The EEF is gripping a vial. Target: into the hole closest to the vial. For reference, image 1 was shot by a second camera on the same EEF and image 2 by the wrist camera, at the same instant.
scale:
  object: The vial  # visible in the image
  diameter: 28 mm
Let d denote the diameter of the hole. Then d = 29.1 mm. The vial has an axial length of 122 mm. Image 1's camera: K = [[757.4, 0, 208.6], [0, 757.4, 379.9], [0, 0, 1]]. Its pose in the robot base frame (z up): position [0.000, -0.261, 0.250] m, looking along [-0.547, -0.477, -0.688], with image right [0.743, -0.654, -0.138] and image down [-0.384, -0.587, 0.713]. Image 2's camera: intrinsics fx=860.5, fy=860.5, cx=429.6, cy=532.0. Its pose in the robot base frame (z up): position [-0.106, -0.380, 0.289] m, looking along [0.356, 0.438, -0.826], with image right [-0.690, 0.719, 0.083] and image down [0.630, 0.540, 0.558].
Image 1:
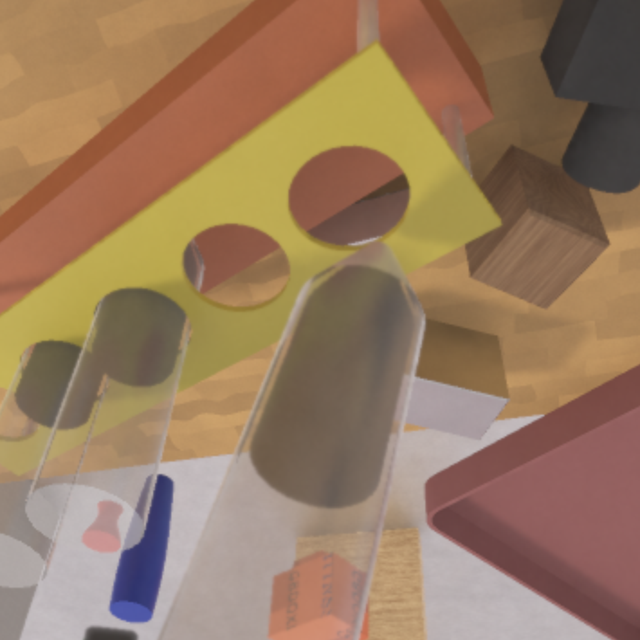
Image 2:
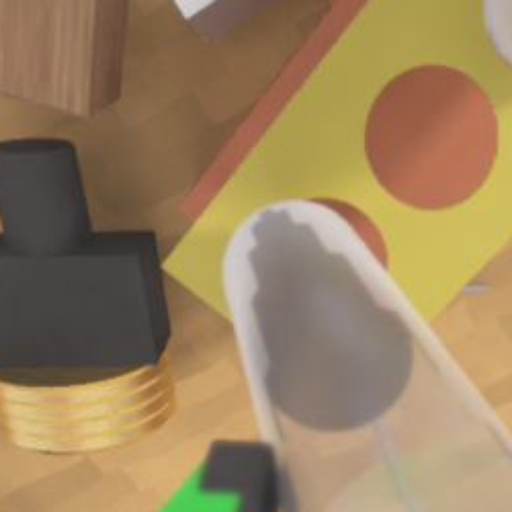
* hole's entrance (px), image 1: [348, 201]
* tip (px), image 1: [378, 254]
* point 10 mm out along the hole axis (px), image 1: [347, 225]
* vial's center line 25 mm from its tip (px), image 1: [358, 318]
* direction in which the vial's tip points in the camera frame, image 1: [0.32, -0.67, 0.67]
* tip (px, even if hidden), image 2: [279, 240]
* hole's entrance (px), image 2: [325, 263]
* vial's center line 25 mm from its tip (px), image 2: [296, 276]
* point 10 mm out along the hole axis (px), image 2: [324, 277]
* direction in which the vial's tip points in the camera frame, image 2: [-0.27, -0.54, 0.80]
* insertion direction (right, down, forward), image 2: [-0.08, -0.56, 0.83]
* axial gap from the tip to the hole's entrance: 9 mm
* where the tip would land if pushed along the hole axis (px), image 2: [282, 230]
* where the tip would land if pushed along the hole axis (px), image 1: [378, 233]
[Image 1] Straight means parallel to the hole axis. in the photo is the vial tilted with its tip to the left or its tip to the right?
right
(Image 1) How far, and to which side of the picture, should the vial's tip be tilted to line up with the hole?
11° to the left
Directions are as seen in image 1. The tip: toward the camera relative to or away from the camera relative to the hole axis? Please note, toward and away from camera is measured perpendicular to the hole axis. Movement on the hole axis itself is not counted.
away
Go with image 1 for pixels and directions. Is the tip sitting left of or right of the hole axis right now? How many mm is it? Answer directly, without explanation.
7 mm right
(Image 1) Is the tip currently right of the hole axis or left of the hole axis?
right
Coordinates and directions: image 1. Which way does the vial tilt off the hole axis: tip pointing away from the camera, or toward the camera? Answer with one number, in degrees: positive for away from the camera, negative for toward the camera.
3
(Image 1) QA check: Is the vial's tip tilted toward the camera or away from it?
The tip is tilted 3° away from the camera.
